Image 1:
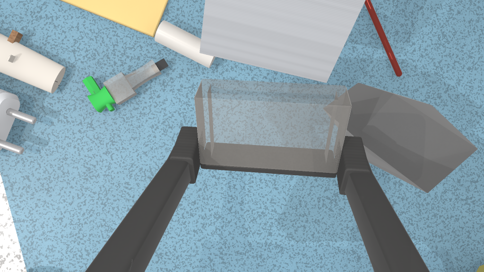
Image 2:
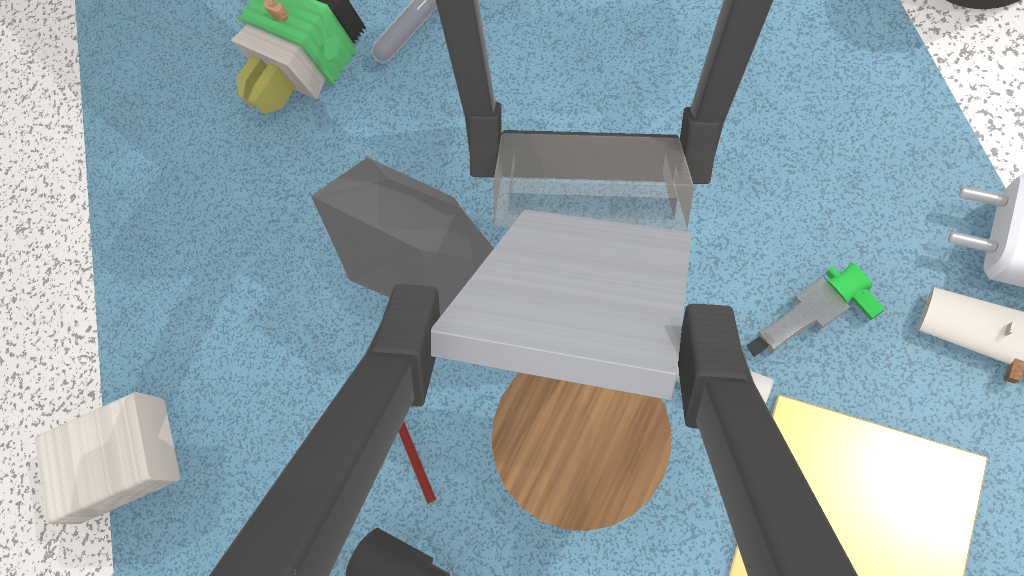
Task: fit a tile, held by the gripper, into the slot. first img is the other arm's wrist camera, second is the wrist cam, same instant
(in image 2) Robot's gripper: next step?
Tilt the tile's back end 9.7 deg to the right and 12.7 deg away from the viewer, pivoting on its tip. Move the tile 0.4 cm to the left and 0.2 cm toward the viewer. Then guide it straight in.
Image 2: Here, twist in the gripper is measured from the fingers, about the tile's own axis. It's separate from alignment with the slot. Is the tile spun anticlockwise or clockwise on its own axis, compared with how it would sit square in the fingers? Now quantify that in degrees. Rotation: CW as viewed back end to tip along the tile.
1.4 deg clockwise
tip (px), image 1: (264, 63)
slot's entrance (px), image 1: (272, 91)
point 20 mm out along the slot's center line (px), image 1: (275, 43)
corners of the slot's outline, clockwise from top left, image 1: (210, 83), (336, 89), (338, 99), (207, 92)
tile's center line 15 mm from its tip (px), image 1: (273, 29)
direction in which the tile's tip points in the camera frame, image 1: [-0.18, 0.65, 0.74]
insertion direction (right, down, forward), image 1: [0.00, 0.80, 0.60]
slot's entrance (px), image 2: (591, 206)
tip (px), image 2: (605, 230)
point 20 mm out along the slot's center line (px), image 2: (593, 241)
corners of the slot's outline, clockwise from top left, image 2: (508, 192), (677, 198), (674, 220), (508, 214)
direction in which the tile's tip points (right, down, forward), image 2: [0.25, -0.40, 0.88]
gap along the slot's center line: 1.1 cm
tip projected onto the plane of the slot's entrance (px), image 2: (603, 211)
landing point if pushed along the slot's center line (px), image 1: (263, 88)
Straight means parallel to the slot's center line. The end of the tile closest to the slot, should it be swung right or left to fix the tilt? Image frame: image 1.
It should be swung right.
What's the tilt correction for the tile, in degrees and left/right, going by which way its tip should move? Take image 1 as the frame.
11.2° right
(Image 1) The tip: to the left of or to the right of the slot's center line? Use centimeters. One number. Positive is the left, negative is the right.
+0.4
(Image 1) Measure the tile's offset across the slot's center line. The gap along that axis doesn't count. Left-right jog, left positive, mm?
-4 mm
